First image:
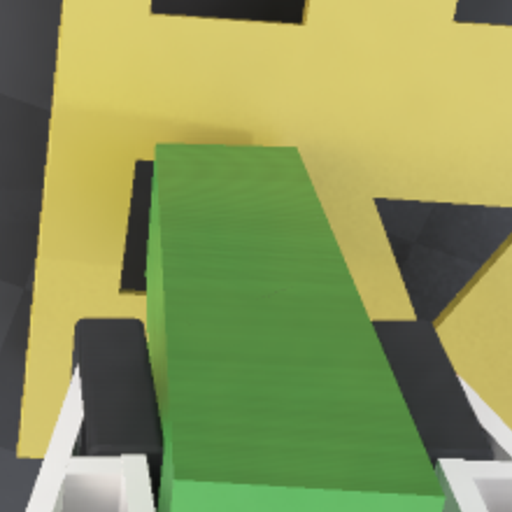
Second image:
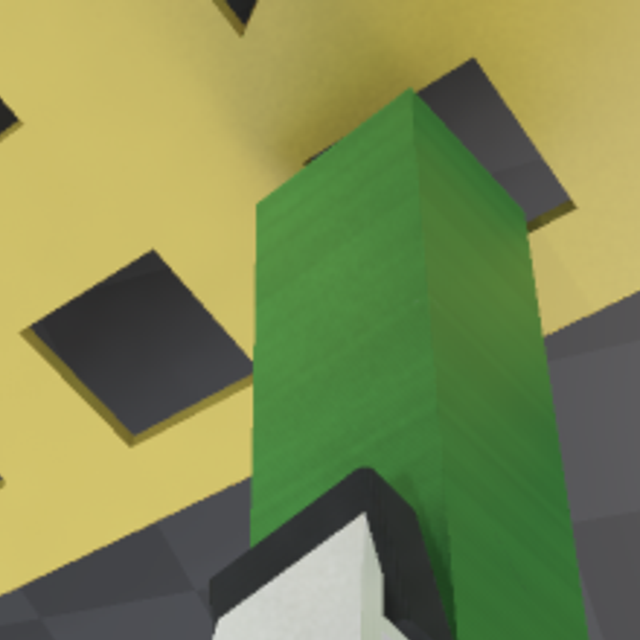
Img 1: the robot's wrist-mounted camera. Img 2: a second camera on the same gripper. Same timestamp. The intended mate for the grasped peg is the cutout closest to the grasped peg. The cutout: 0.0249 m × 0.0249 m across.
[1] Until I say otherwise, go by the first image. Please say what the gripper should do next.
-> Tilt the grasped peg's rear end 6 deg right and 4 deg up in the image, pivoting on its leading end. Turn it 4 deg clockwise, as seen from its rear end. Shift the grasped peg 3.1 mm left and 4.9 mm down in the image. Then slide it straight in.
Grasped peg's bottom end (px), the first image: (219, 211)
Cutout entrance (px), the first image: (195, 233)
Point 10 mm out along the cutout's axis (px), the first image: (204, 247)
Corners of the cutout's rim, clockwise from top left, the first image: (135, 159), (275, 169), (252, 303), (118, 293)
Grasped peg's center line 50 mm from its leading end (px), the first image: (239, 321)
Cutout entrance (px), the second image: (438, 185)
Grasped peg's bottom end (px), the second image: (389, 207)
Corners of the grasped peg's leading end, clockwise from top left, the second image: (256, 203), (410, 86), (524, 212), (371, 313)
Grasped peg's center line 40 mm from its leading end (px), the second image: (403, 423)
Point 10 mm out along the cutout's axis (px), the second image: (432, 230)
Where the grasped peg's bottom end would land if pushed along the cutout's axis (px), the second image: (392, 189)
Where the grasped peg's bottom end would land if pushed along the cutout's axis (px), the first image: (214, 206)
